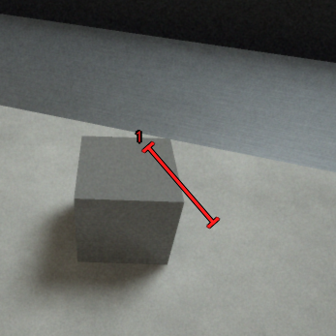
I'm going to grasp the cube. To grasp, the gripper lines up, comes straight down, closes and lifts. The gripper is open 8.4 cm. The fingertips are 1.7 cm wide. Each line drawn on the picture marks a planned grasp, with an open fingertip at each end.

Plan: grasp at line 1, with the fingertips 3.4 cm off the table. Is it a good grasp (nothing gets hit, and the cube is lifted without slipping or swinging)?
No
